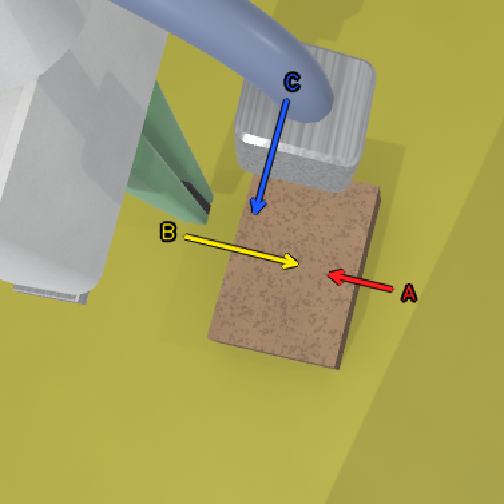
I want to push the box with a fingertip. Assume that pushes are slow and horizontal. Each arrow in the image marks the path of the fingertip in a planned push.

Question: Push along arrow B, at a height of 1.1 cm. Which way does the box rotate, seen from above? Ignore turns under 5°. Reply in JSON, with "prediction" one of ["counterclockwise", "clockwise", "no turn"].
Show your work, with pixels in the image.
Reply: The push goes from (186, 236) to (295, 263).
In the image, it goes mostly right.
The center of mass is at (298, 265).
The push's line passes through the center of mass.
Pushing right, through the center of mass, slides it with almost no turn.
Answer: {"prediction": "no turn"}
